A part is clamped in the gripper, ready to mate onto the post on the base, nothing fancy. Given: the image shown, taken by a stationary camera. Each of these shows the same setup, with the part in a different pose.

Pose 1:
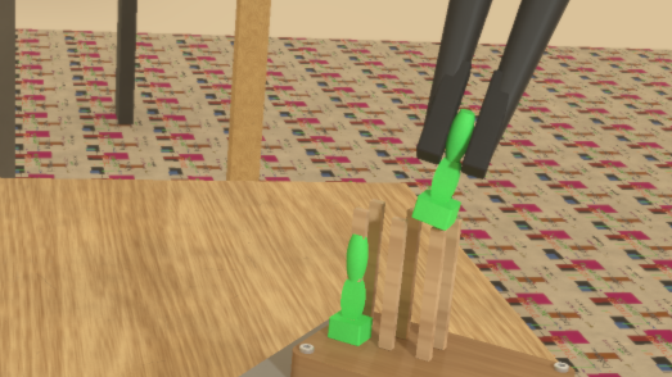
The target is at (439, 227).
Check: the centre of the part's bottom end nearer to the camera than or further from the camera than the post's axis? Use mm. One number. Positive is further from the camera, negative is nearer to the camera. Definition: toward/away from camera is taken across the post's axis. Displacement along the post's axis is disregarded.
+1.0
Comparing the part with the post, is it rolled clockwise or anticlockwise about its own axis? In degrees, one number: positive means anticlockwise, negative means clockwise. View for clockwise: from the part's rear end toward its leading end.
+5.7
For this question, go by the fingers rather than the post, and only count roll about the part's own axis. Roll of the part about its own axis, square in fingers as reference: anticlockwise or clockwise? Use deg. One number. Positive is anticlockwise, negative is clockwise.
-10.2
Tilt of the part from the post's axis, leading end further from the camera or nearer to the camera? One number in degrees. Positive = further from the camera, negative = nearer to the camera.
+3.9
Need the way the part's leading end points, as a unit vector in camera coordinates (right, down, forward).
[-0.23, 0.87, 0.44]
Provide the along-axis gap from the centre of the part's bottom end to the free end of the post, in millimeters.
2.3 mm

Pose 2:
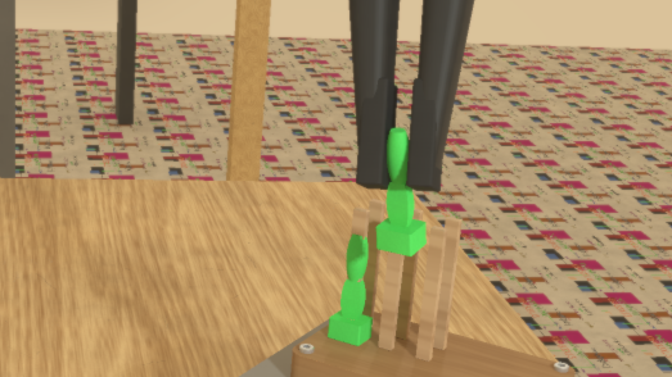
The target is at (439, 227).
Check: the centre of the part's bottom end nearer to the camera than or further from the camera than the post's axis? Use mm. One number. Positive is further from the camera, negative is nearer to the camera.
-31.3
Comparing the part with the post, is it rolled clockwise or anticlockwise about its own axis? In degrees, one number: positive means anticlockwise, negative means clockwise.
-3.4
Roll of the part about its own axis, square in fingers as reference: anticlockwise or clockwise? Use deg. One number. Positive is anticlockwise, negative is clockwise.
-18.4
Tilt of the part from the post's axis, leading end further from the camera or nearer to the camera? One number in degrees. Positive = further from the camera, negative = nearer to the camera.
+7.4
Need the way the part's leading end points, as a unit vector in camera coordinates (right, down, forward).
[0.07, 0.88, 0.47]
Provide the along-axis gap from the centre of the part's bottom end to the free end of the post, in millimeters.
2.3 mm

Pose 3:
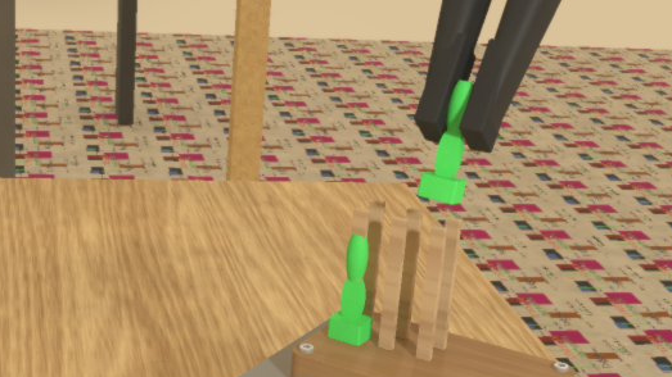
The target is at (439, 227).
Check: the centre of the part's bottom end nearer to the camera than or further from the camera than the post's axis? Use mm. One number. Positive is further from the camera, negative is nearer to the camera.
-3.1
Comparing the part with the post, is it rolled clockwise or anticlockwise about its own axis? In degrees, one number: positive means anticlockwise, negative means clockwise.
+3.0
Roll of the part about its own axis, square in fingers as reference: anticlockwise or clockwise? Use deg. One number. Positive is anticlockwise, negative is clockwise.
+0.2
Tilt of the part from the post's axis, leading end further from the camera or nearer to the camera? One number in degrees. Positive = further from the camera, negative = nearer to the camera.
-9.6
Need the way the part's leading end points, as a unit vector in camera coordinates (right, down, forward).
[-0.19, 0.96, 0.22]
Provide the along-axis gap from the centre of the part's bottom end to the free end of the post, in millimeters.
11.6 mm

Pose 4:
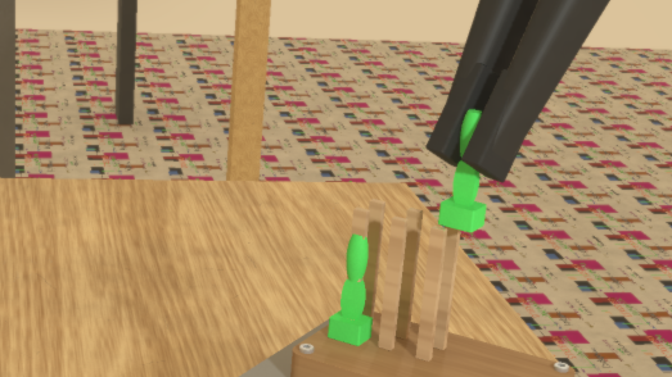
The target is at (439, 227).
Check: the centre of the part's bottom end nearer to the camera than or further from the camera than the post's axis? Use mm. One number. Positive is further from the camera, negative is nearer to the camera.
+4.4
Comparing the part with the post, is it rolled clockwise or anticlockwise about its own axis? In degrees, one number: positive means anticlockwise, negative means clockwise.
-2.2
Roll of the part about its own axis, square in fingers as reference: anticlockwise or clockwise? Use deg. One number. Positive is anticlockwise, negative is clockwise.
+15.0
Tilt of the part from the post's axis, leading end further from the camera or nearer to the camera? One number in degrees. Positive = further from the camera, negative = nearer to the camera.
0.0
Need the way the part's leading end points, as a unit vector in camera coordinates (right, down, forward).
[-0.07, 0.93, 0.37]
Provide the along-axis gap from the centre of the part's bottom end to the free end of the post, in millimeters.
0.4 mm

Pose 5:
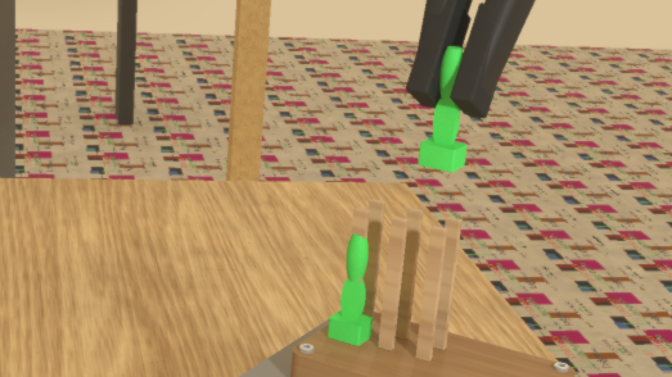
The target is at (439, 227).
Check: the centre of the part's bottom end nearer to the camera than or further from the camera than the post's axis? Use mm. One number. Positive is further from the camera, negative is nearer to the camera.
+1.0
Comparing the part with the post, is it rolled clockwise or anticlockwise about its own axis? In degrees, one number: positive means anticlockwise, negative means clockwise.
0.0
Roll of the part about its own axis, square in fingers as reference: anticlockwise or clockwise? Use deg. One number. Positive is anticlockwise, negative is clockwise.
0.0
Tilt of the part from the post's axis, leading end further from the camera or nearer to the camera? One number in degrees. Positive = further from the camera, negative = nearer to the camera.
0.0
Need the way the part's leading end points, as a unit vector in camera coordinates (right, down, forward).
[-0.07, 0.93, 0.37]
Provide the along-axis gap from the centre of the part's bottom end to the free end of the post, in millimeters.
22.8 mm

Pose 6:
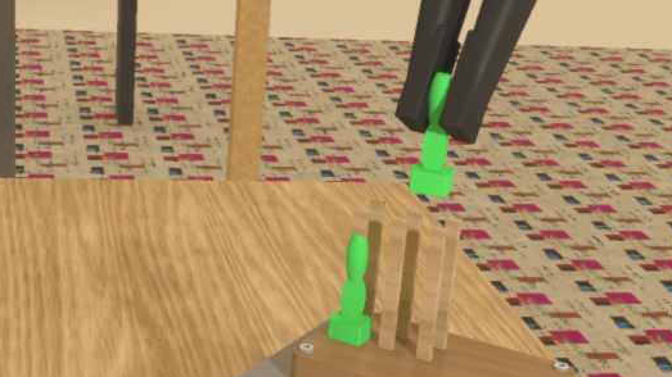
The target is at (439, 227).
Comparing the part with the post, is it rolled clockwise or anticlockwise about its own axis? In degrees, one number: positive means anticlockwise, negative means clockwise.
+10.7
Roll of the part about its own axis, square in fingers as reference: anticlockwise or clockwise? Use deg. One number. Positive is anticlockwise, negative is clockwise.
+11.6
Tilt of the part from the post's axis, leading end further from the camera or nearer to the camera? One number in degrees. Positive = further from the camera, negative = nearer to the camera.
0.0
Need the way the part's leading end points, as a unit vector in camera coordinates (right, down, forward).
[-0.07, 0.93, 0.37]
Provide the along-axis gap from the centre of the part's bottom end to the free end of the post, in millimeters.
13.4 mm

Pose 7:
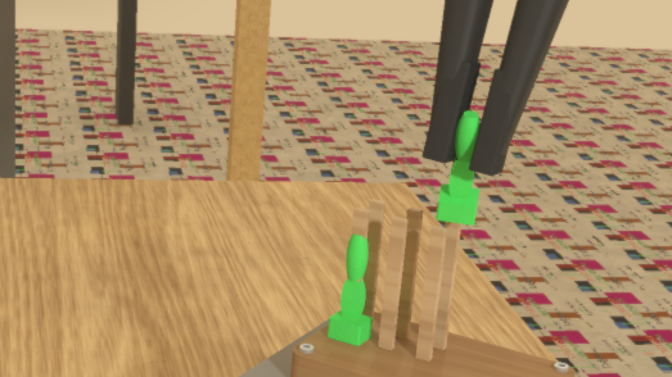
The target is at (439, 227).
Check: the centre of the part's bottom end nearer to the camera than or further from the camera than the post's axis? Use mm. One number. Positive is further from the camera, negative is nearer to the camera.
-2.2
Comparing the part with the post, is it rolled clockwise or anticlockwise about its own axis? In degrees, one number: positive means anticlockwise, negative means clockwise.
+19.8
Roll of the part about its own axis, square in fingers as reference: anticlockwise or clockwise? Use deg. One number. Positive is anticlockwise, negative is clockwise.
+11.9
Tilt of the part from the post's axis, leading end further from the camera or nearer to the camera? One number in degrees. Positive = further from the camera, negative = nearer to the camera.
+19.3
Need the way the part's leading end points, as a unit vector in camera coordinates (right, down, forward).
[-0.03, 0.76, 0.65]
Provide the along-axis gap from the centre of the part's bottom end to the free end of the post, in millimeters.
6.6 mm

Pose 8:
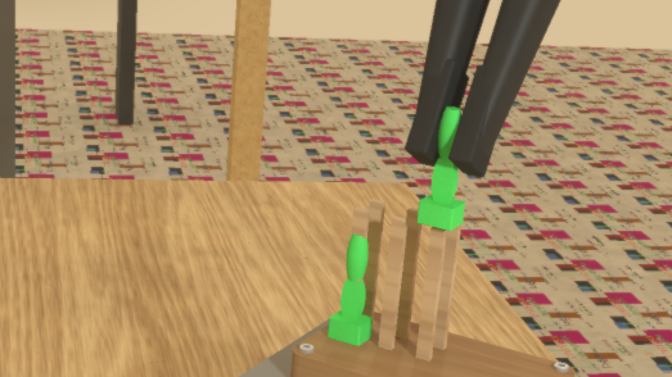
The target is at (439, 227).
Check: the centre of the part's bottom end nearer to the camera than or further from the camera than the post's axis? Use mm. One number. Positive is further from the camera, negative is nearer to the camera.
0.0
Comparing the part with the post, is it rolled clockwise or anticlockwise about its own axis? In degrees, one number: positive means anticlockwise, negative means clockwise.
0.0
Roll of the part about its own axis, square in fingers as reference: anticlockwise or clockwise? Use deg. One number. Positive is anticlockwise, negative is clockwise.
0.0
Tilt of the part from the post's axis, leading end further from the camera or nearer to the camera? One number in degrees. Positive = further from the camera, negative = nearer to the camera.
0.0
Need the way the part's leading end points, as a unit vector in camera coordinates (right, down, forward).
[-0.07, 0.93, 0.37]
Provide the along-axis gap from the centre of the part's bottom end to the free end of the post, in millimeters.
1.7 mm
